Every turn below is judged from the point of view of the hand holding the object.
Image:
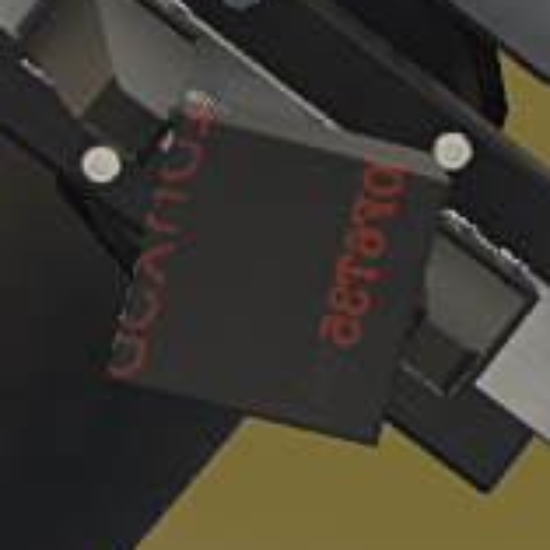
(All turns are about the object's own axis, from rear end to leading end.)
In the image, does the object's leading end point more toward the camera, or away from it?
toward

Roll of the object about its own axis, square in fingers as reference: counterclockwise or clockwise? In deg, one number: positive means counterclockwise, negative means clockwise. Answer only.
-22.6
